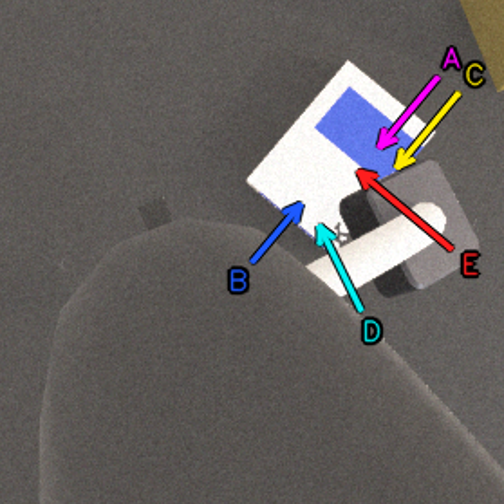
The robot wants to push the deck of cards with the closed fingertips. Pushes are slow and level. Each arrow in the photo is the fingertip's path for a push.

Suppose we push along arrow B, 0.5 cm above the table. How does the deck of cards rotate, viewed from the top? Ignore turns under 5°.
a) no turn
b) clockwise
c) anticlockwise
a
